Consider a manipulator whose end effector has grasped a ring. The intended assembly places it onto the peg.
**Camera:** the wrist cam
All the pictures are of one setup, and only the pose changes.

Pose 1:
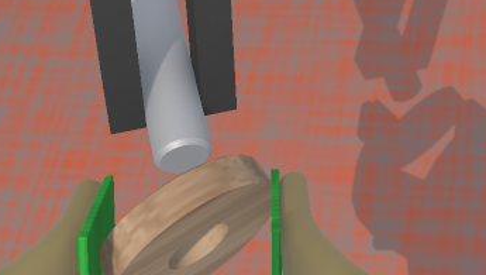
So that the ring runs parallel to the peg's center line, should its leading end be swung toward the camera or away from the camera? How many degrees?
away, 7°

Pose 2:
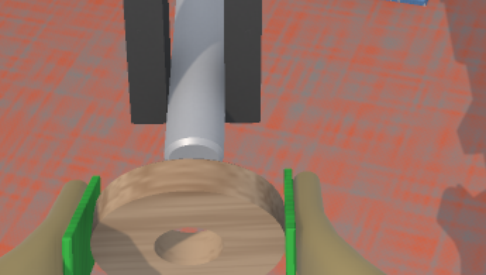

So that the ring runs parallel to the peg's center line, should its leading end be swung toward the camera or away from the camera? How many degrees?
0°
